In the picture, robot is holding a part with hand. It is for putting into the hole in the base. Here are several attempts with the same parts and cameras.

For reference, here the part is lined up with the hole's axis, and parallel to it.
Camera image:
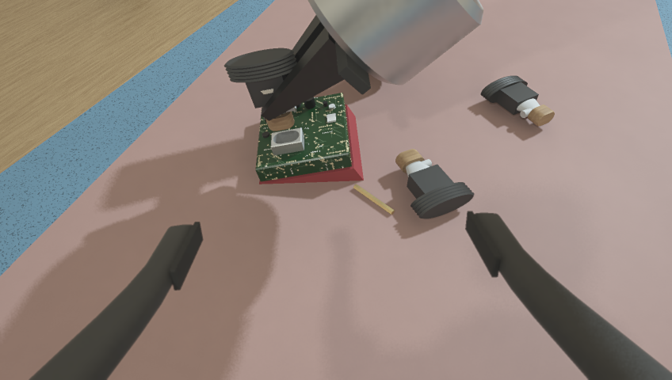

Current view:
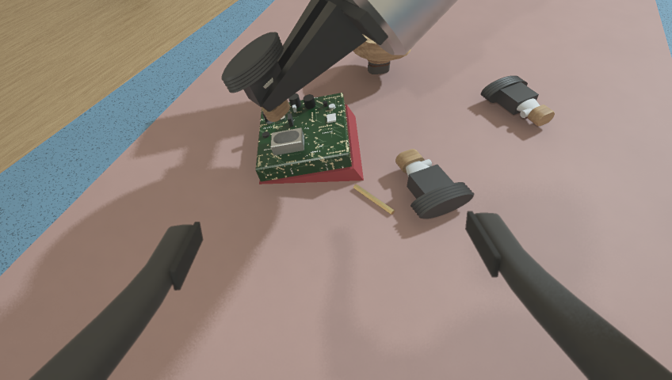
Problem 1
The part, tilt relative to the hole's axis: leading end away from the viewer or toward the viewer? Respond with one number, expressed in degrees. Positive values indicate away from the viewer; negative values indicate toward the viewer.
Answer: +12
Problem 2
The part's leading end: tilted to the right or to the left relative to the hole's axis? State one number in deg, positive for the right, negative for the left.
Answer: +5
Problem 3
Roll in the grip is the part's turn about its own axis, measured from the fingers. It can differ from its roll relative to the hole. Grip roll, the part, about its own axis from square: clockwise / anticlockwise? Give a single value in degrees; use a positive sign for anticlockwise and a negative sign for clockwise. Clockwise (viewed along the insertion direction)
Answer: +23
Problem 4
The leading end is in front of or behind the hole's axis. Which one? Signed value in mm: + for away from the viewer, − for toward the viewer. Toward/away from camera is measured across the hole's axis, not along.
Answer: +1.8
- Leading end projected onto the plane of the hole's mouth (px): (286, 135)
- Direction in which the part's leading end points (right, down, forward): [0.20, 0.47, 0.86]
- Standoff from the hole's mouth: 19.1 mm

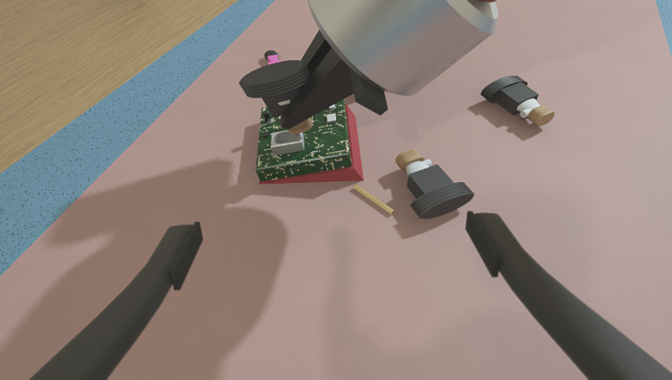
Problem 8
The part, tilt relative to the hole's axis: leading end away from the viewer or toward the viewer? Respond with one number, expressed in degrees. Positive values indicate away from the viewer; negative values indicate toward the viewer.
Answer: +9
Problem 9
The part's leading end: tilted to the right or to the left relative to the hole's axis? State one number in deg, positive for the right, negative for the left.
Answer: +8
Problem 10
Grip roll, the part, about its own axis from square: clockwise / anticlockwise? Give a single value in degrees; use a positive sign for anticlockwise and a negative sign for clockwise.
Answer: 0
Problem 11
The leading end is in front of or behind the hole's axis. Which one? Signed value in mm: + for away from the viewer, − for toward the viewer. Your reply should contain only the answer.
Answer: +0.3
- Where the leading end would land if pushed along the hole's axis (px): (302, 131)
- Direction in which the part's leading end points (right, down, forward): [0.26, 0.50, 0.83]
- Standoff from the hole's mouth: 4.2 mm
